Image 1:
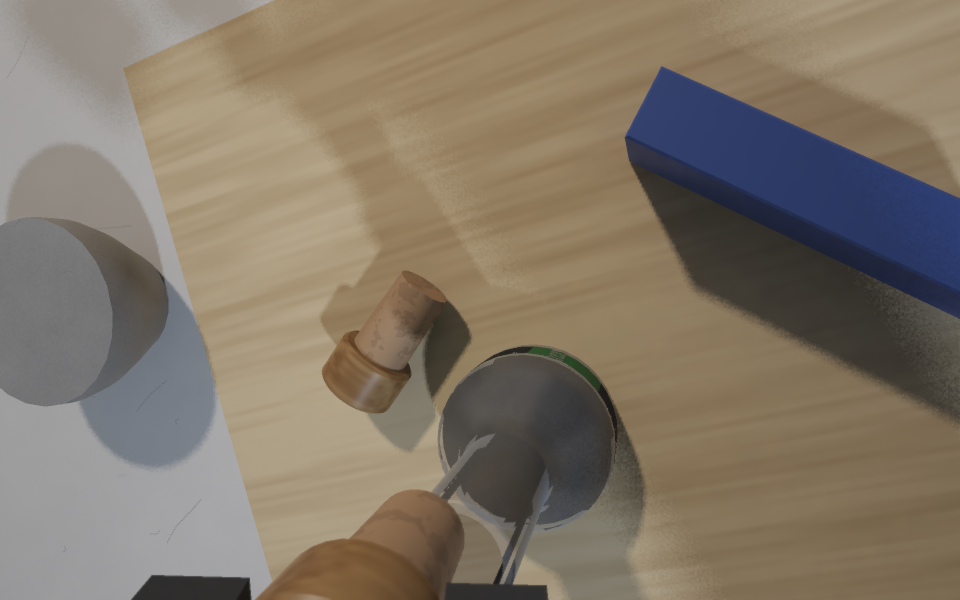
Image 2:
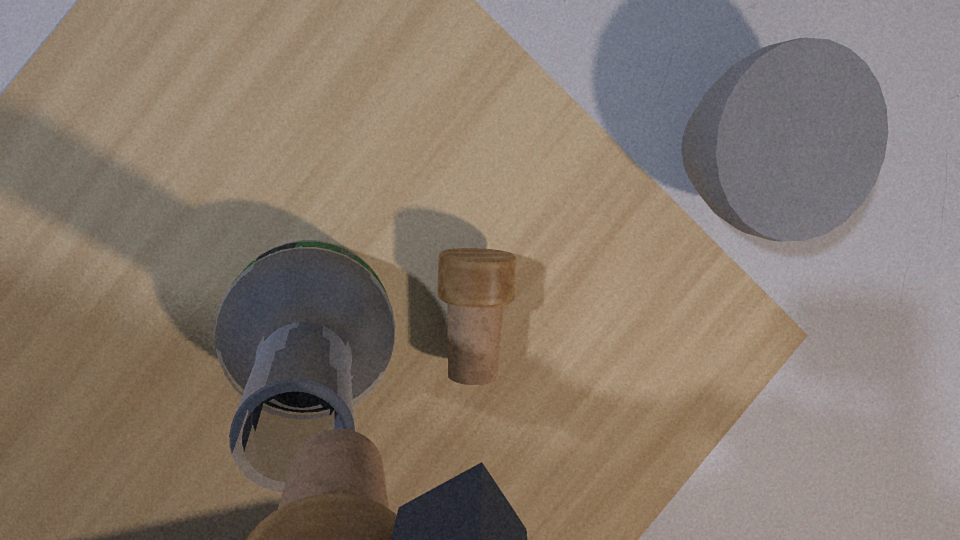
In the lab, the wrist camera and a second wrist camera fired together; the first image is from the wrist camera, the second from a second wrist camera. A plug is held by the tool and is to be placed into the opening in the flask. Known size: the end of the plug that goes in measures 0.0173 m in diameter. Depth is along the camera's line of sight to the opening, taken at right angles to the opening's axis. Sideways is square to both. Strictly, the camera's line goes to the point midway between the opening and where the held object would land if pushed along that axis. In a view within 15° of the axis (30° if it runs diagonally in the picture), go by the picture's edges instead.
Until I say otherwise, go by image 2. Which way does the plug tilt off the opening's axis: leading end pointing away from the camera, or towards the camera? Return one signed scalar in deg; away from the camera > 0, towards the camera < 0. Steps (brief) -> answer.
Leading end at (337, 470)
10 mm back along its center line: (334, 504)
If it were straight, that would be at (337, 502)
The difference has a component of 1.9 px away from the camera
At about 5.81 px/mm, that's 1.9 / 5.81 = 0.3 mm
Its tail end leans asin(0.3 / 10) = 2° that way, so its leading end points towards the camera
Answer: -2
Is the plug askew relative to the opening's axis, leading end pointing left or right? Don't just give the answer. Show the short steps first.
Leading end at (337, 470)
10 mm back along its center line: (334, 504)
If it were straight, that would be at (337, 502)
The difference has a component of 2.8 px left
At about 6.46 px/mm, that's 2.8 / 6.46 = 0.4 mm
Its tail end leans asin(0.4 / 10) = 2° that way, so its leading end points right
Answer: Right
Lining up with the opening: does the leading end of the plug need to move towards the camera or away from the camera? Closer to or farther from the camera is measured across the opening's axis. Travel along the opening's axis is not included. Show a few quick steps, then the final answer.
Image 2: leading end at (337, 470), opening at (293, 437)
Image 1: leading end at (418, 534), opening at (454, 560)
Let g be the gap along the axis, d the offset away from image 2's camera, and s the offset to the right in image 2
s ≈ 7.9 mm
In image 2 it looks 5.0 mm out along the axis: 0.43 g + 0.9 d - 0.07 s = 5.0
In image 1 it looks -0.2 mm out along the axis: 0.54 g - 0.83 d - 0.15 s = -0.2
Solving: g = 6.5 mm, d = 3.1 mm
Answer: Towards
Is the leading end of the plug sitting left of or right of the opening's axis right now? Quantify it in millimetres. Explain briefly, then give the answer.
Leading end at (337, 470), opening at (293, 437)
Gap along the axis ≈ 6.7 mm
Pushed straight in, it lands at (337, 453)
Its miss has a component of 44.6 px right
Scale that way ≈ 5.63 px/mm
Offset = 44.6 / 5.63 = 7.9 mm
Answer: 7.9 mm right
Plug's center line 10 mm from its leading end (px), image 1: (399, 564)
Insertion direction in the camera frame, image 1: [0.25, -0.09, 0.96]
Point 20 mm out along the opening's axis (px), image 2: (285, 496)
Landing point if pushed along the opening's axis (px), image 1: (431, 518)
